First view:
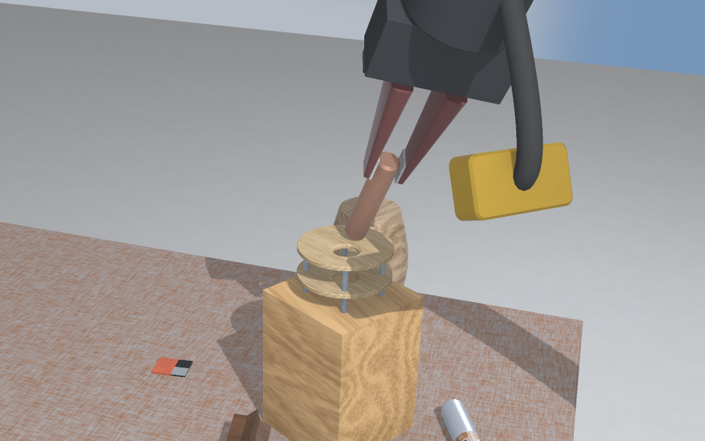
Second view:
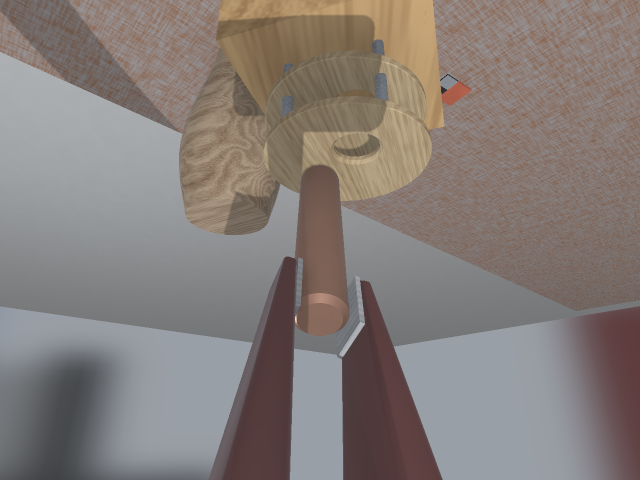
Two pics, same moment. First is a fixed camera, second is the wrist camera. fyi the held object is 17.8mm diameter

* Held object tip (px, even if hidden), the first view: (354, 232)
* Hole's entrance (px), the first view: (346, 250)
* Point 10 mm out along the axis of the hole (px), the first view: (346, 238)
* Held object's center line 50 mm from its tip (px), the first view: (373, 193)
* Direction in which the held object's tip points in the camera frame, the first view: [-0.27, 0.58, 0.77]
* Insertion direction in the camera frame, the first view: [-0.04, 0.91, 0.41]
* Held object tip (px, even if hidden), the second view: (319, 180)
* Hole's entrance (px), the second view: (356, 149)
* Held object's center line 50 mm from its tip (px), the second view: (319, 243)
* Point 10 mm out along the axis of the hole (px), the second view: (357, 169)
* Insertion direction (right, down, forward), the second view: [0.00, -0.92, 0.40]
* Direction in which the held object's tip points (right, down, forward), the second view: [0.00, -0.58, 0.82]
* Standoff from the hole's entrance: 5 mm
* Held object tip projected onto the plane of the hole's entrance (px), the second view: (319, 171)
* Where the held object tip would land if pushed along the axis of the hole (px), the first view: (354, 237)

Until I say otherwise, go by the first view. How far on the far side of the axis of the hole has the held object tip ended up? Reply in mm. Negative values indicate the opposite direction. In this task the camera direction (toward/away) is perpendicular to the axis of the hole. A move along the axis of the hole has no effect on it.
23

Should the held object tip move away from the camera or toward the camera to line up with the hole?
Toward

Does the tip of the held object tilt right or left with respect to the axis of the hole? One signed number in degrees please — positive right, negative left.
-14

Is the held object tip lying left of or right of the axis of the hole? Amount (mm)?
Right, 6 mm

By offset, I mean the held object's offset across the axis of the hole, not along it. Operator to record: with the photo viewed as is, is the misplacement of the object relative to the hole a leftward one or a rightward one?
Rightward

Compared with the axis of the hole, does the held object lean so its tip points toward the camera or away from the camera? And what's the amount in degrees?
Away, 28 degrees
